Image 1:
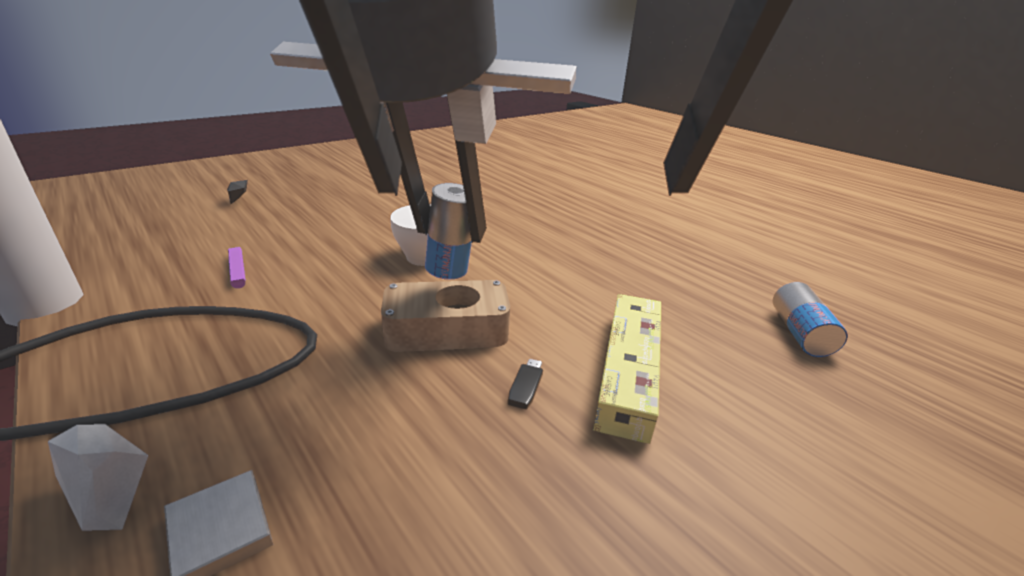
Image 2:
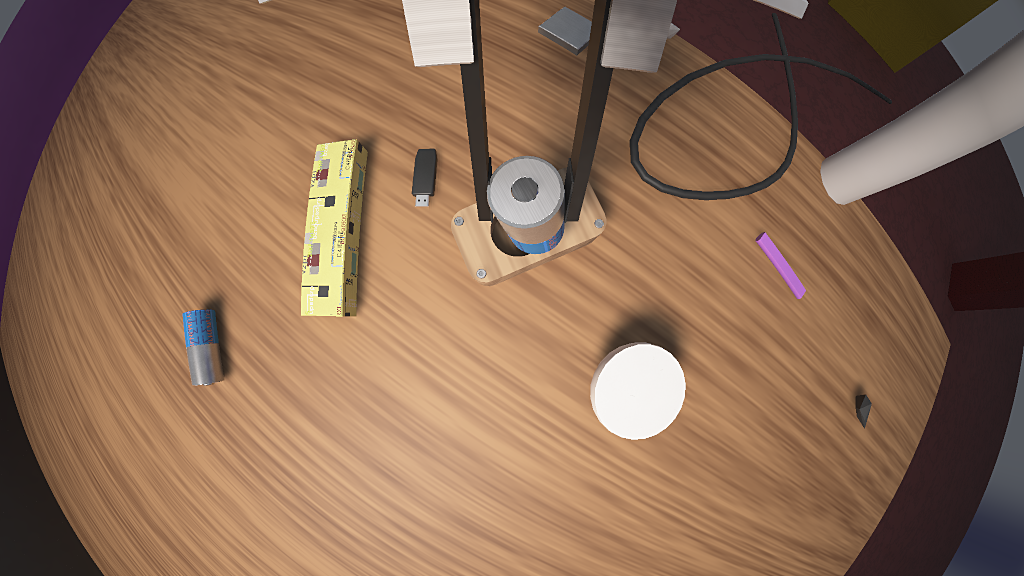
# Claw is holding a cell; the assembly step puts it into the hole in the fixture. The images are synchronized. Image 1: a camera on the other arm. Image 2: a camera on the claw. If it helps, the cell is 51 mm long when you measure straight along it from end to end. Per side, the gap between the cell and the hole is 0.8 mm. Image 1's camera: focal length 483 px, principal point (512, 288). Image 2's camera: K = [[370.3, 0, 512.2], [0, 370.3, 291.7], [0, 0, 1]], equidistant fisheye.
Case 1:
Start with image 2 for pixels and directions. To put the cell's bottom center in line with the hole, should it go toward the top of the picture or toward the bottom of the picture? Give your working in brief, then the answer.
Bottom at (536, 226), hole at (517, 229)
Gap along the axis ≈ 17.1 mm
Pushed straight in, it lands at (534, 234)
Its miss has a component of 4.9 px toward the bottom of the picture
Scale that way ≈ 1.92 px/mm
Offset = 4.9 / 1.92 = 2.6 mm
So: Up
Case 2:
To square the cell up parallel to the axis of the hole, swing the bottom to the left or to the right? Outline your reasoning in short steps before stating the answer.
Bottom at (536, 226)
50 mm back along its center line: (524, 190)
If it were straight, that would be at (545, 190)
The difference has a component of 20.6 px to the left
At about 3.02 px/mm, that's 20.6 / 3.02 = 6.8 mm
Its top leans asin(6.8 / 50) = 8° that way, so its bottom points to the right
So: Left
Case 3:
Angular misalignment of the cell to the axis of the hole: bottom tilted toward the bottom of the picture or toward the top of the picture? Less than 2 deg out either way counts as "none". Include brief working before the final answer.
Bottom at (536, 226)
50 mm back along its center line: (524, 190)
If it were straight, that would be at (545, 190)
The difference has a component of 0.6 px toward the top of the picture
At about 2.82 px/mm, that's 0.6 / 2.82 = 0.2 mm
Its top leans asin(0.2 / 50) = 0° that way
So: none
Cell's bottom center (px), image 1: (446, 268)
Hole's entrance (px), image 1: (458, 296)
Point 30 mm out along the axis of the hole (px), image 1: (457, 253)
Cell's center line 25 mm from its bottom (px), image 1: (450, 232)
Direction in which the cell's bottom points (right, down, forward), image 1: [-0.18, 0.82, 0.54]
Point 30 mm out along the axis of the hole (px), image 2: (518, 213)
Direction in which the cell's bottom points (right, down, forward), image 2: [0.14, 0.07, 0.99]
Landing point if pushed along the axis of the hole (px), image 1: (446, 292)
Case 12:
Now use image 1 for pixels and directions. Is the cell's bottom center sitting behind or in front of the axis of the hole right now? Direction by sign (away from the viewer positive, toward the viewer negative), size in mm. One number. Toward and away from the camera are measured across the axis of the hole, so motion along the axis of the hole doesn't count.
5.5
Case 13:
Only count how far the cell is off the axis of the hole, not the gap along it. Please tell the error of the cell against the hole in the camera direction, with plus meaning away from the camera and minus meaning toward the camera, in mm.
+5.5 mm
